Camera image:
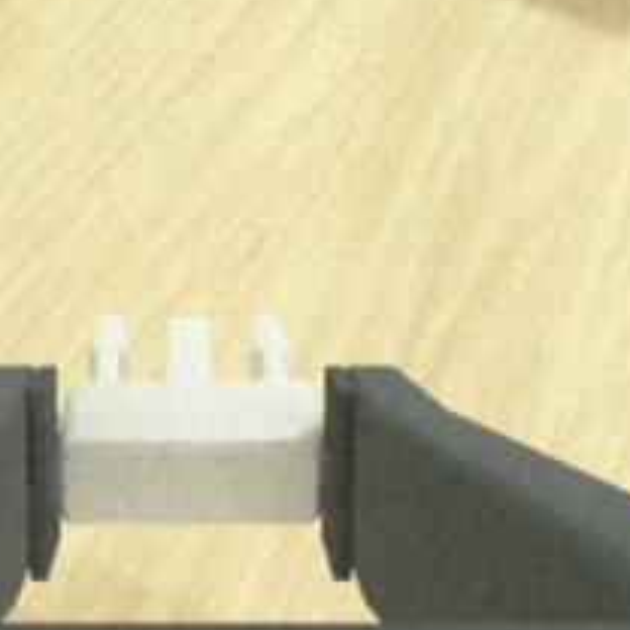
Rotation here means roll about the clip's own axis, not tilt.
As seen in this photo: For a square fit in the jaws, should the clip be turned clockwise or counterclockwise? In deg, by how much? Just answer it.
0.2° clockwise
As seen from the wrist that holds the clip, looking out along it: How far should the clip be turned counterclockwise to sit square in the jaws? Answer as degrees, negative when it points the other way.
-0.2
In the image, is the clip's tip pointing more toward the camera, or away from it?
away
